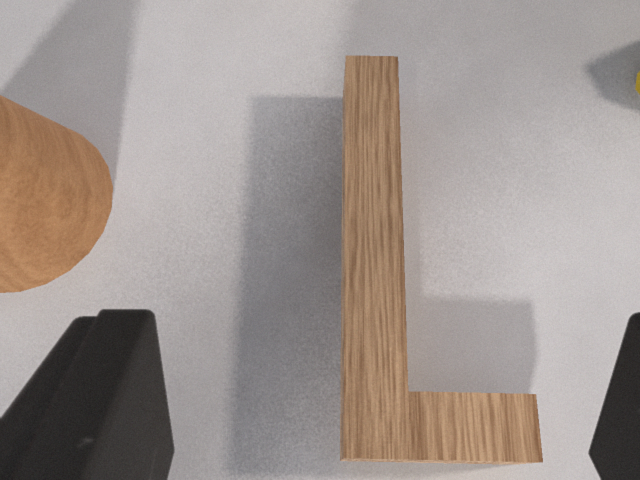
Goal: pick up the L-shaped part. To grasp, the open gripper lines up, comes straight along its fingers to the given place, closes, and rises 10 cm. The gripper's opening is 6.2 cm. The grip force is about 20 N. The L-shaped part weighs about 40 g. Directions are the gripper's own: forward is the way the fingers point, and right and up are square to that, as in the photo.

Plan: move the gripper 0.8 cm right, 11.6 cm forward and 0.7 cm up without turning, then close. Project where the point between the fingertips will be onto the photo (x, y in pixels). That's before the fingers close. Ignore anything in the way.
(376, 101)

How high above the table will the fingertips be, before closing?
3.4 cm

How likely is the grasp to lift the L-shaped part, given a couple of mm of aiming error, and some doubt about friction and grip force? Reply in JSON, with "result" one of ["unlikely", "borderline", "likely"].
{"result": "borderline"}

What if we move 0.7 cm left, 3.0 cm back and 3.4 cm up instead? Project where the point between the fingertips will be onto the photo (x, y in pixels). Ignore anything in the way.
(360, 319)

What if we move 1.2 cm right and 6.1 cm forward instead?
(415, 200)

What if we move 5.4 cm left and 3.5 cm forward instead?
(83, 258)

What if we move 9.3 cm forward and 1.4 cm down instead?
(352, 198)

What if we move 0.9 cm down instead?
(385, 432)

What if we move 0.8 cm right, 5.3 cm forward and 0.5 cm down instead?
(397, 235)

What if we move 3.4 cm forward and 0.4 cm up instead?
(369, 243)
